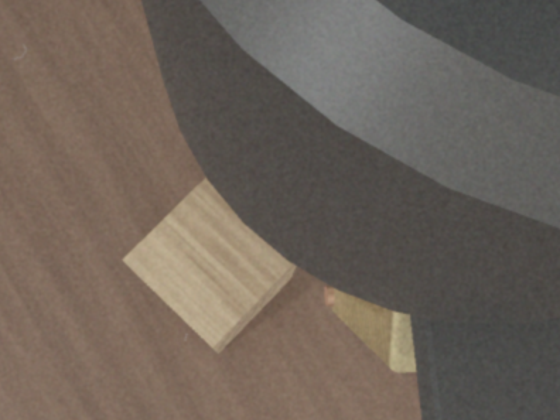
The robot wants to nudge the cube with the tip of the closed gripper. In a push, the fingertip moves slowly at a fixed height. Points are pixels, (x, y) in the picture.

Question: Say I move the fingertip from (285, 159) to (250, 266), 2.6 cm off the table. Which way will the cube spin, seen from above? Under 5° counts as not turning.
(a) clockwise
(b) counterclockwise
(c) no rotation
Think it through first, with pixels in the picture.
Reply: In the picture, it goes mostly down.
The center of mass is at (214, 270). Projected to the push's height, it's at (213, 264).
The push's line passes right of the center of mass.
Pushing down, right of the center of mass, turns it clockwise.
Answer: a
